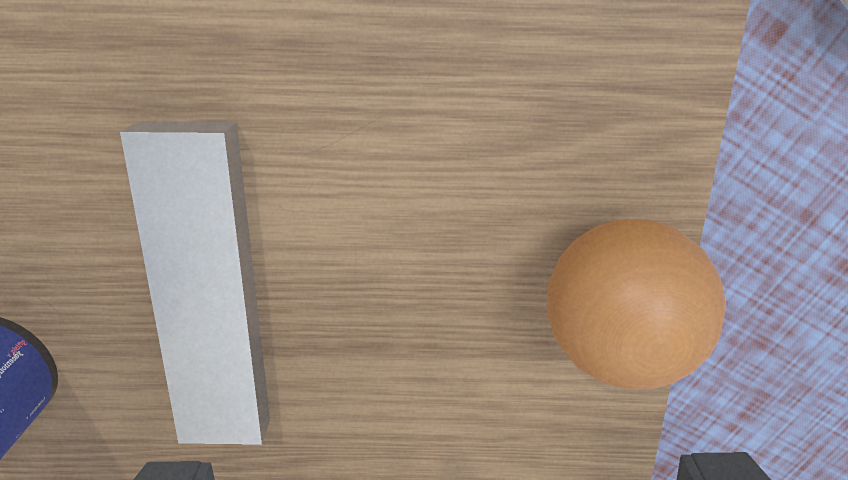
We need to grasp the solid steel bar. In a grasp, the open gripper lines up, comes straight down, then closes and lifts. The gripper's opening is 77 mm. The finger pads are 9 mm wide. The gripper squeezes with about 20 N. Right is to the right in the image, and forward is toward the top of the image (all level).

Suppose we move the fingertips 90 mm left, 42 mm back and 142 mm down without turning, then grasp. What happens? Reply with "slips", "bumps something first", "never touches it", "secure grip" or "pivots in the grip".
secure grip
